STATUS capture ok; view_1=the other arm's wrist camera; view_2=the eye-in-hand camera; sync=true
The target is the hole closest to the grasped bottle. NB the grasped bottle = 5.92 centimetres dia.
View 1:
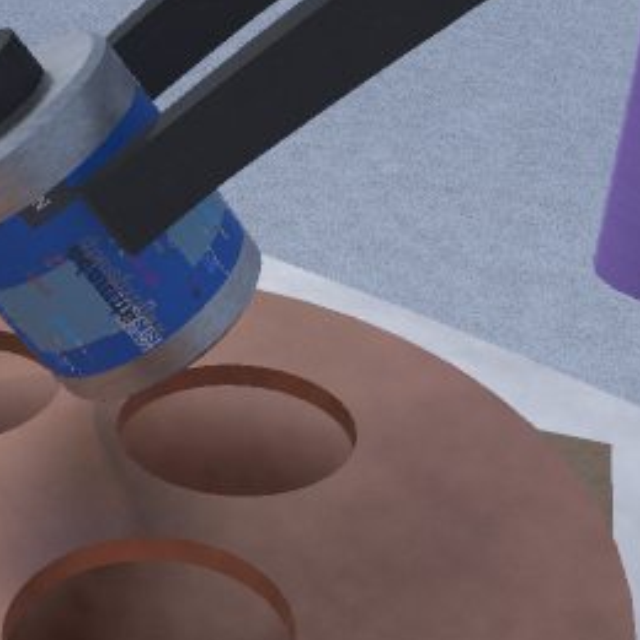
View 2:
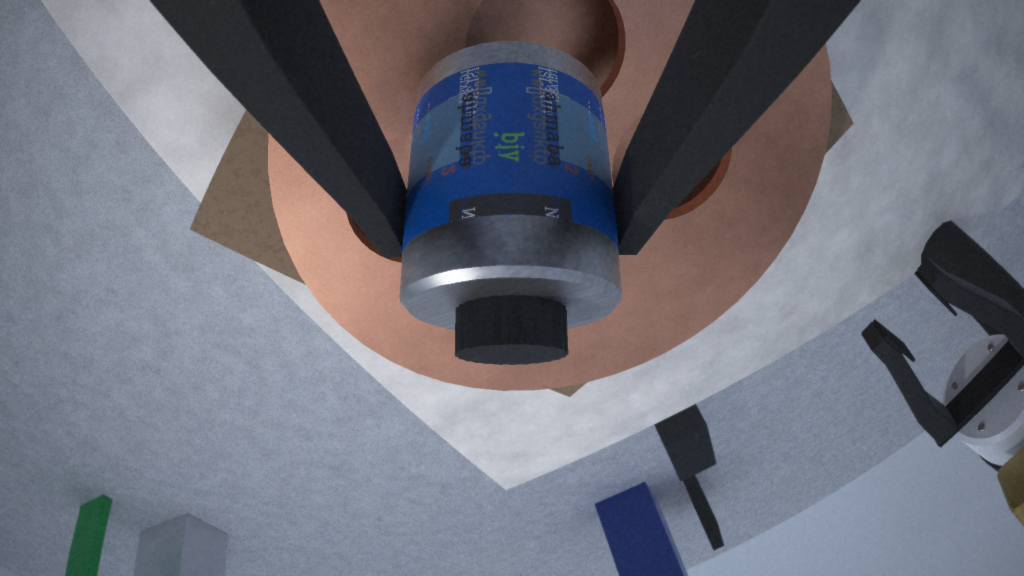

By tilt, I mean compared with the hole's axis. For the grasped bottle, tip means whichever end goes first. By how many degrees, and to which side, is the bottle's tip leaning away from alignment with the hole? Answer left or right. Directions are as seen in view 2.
10 degrees, right
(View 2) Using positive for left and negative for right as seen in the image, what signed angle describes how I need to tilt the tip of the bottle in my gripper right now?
10°
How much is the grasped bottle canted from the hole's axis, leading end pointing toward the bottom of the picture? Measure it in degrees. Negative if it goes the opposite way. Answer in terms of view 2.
-32
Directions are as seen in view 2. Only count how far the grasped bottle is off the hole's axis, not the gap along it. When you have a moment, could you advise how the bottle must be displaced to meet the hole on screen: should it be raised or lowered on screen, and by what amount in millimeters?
Raised, 11.7 mm
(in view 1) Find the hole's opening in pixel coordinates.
[236, 425]
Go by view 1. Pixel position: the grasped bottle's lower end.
[162, 317]
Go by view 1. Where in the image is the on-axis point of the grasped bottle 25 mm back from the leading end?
[105, 246]
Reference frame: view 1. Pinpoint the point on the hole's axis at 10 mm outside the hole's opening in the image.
[238, 391]
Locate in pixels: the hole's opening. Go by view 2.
[548, 47]
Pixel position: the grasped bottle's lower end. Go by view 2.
[508, 100]
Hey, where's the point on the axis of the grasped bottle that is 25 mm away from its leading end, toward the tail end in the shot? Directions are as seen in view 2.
[509, 165]
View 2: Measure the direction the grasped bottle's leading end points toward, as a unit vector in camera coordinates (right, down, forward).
[-0.01, -0.95, 0.31]
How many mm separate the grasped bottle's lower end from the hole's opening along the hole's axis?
23.7 mm
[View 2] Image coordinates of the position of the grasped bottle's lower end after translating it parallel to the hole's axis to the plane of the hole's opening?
[495, 80]
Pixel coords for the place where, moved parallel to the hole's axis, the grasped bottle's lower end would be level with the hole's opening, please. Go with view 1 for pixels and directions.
[161, 397]
